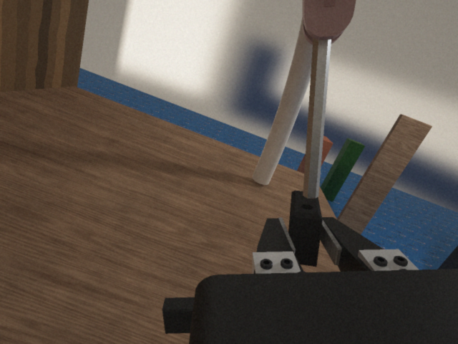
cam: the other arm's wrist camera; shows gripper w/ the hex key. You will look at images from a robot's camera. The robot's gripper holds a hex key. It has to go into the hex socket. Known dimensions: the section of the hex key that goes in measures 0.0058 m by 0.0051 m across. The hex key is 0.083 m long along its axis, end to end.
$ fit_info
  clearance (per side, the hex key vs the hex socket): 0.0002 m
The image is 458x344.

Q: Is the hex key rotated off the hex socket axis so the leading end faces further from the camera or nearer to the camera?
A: nearer
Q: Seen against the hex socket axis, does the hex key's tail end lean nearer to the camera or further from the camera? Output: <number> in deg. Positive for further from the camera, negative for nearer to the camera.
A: 3
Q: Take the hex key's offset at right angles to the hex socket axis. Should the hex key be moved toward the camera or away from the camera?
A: away from the camera
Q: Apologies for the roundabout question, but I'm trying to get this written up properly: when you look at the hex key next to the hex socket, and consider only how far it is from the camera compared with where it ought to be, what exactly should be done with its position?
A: Move it farther from the camera
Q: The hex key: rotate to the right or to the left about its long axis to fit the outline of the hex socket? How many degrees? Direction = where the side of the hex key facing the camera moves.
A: Can't tell exactly from this view: probably between 21° left and 9° right. A closer look or another angle would help.
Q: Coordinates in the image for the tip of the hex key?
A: (310, 196)
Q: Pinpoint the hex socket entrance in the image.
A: (306, 206)
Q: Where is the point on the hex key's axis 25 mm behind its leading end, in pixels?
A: (315, 131)
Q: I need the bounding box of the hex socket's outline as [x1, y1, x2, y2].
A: [300, 204, 312, 209]
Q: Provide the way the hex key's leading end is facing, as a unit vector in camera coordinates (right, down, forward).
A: [0.01, 0.97, 0.25]
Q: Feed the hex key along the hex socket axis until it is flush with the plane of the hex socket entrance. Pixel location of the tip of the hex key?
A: (306, 238)
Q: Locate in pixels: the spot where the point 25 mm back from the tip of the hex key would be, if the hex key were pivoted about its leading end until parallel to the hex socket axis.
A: (317, 132)
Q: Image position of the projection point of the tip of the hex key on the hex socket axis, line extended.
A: (310, 172)
